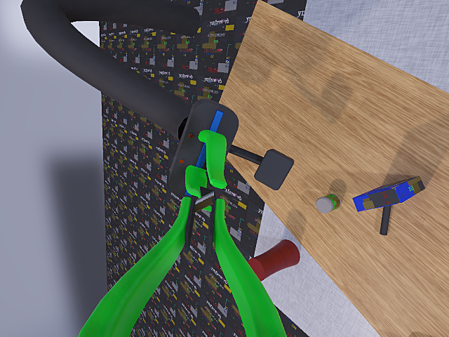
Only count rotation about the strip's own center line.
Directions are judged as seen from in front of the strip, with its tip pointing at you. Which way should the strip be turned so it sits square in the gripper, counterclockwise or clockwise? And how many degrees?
31° counterclockwise
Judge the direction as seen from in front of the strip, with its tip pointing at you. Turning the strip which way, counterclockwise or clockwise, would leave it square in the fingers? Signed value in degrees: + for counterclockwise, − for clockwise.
+31
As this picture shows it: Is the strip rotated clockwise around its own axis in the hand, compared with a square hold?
No
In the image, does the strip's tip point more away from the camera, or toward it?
Away
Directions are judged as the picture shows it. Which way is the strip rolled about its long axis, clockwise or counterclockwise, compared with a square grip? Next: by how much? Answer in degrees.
31° counterclockwise
